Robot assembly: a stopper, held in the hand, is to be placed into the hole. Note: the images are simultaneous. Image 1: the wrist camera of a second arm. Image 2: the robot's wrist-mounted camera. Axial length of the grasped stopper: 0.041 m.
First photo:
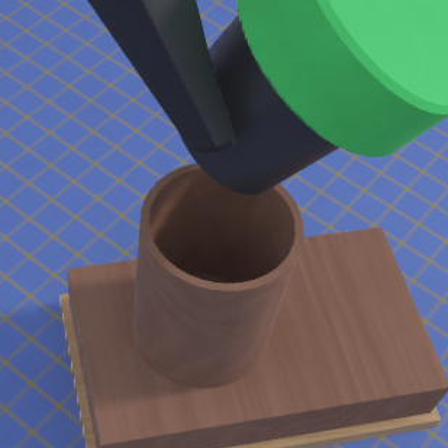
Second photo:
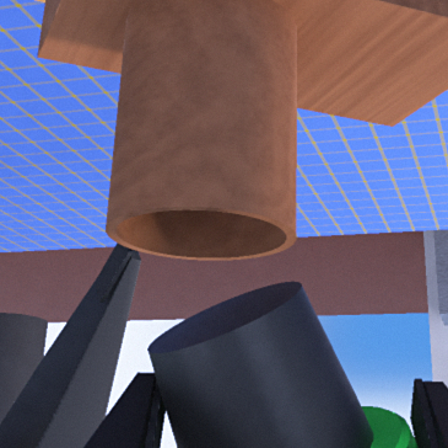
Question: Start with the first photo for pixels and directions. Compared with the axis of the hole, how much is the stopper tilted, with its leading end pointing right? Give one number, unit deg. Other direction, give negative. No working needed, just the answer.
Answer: -32
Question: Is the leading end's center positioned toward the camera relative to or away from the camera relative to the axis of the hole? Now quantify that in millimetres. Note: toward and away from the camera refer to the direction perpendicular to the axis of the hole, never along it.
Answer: away, 9.5 mm
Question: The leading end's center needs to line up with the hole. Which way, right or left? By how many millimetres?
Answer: right, 2.4 mm
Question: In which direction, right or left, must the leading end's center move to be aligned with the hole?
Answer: right
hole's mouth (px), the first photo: (222, 222)
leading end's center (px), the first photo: (228, 133)
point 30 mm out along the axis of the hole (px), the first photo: (245, 114)
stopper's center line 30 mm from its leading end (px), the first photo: (341, 38)
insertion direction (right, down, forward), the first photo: [-0.05, 0.50, 0.87]
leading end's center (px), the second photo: (224, 315)
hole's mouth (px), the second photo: (201, 236)
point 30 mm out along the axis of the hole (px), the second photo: (192, 413)
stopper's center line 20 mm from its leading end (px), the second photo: (270, 431)
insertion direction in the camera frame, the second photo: [0.03, -0.90, 0.44]
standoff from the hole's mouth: 15.6 mm
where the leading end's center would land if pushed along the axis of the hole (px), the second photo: (228, 223)
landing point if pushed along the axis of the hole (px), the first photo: (217, 186)
